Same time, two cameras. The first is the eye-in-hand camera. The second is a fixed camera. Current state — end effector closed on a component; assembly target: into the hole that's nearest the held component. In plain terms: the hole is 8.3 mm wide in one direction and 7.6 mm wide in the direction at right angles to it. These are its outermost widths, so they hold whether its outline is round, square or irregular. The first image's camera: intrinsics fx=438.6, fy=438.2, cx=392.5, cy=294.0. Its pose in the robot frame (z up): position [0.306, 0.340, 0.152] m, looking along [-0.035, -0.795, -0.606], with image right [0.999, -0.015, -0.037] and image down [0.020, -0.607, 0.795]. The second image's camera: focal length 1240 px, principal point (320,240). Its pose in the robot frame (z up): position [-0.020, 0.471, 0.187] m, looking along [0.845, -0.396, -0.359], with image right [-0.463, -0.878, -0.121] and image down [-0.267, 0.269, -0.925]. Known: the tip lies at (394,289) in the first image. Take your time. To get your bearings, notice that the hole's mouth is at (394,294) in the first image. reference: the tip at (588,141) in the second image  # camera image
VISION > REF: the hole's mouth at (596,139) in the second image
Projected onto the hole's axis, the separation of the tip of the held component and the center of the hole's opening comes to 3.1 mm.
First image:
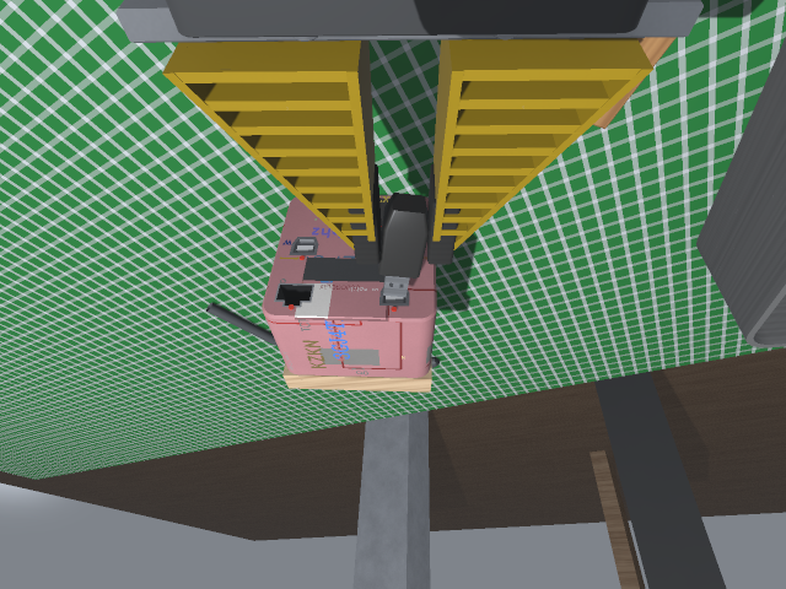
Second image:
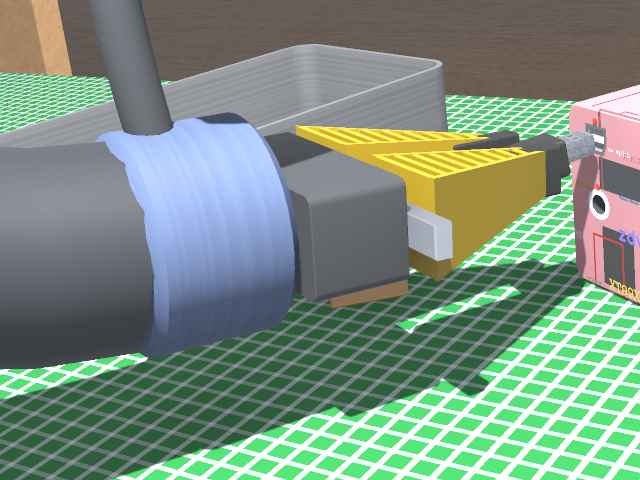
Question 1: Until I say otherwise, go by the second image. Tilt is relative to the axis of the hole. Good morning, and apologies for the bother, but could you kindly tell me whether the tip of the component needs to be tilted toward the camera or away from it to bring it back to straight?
Away

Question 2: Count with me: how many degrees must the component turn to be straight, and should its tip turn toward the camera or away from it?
9 degrees, away from the camera.

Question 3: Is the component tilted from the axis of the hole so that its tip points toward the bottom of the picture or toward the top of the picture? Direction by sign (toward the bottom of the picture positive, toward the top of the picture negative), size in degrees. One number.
-4

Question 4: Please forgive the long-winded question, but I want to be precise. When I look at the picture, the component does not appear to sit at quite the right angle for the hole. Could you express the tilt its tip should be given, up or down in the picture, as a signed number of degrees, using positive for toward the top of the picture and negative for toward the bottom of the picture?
-4°

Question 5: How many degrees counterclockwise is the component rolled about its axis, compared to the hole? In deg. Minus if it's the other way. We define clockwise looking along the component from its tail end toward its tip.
1
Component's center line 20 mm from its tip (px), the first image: (401,246)
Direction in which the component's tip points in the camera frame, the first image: [-0.12, 0.69, 0.72]
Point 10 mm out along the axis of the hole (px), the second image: (572,146)
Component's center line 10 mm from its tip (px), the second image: (563,151)
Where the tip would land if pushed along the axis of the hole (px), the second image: (596,139)
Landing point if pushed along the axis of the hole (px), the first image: (394,294)
